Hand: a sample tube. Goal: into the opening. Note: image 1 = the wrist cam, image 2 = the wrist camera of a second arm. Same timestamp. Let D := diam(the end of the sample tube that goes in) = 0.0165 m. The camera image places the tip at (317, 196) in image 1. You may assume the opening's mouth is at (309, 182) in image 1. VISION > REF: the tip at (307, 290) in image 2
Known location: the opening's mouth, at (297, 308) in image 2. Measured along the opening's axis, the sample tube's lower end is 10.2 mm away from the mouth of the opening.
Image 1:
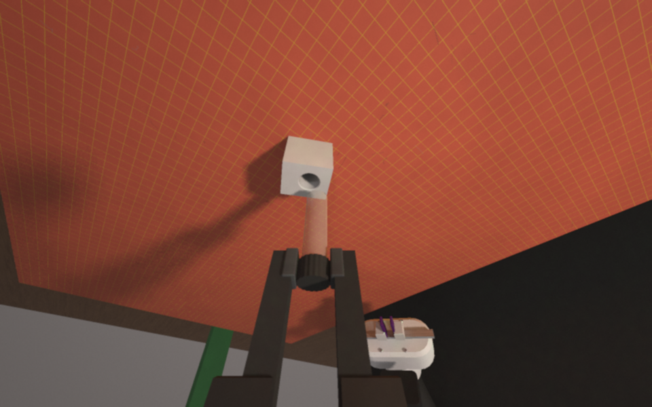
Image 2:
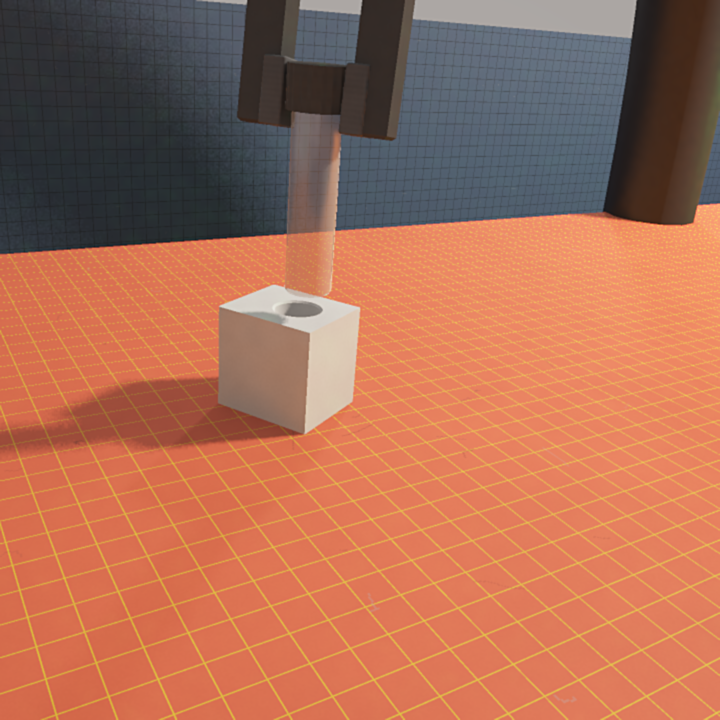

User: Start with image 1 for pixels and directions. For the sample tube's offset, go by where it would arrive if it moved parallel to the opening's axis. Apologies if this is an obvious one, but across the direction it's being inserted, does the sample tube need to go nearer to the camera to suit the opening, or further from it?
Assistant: nearer
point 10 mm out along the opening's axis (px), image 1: (308, 189)
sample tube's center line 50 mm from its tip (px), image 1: (314, 247)
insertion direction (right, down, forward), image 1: [0.00, -0.70, 0.71]
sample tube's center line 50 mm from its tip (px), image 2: (315, 146)
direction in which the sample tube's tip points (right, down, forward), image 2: [-0.08, 0.92, 0.39]
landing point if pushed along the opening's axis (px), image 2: (306, 317)
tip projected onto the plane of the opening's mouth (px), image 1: (317, 188)
